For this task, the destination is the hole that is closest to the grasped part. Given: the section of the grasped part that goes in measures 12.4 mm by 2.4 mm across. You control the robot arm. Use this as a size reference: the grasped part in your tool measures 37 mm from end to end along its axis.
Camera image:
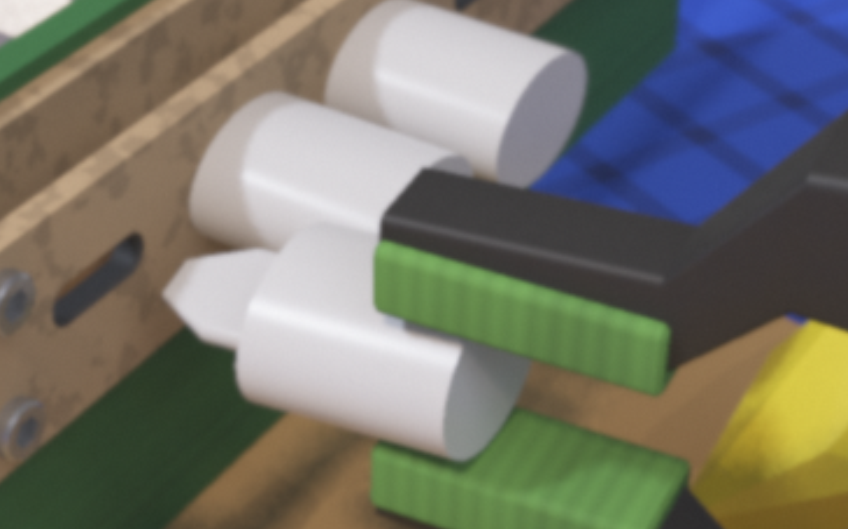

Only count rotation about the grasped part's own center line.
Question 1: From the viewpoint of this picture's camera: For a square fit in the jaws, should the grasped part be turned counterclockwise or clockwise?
Clockwise
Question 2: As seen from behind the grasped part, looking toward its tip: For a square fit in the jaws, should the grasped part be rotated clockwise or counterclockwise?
Clockwise
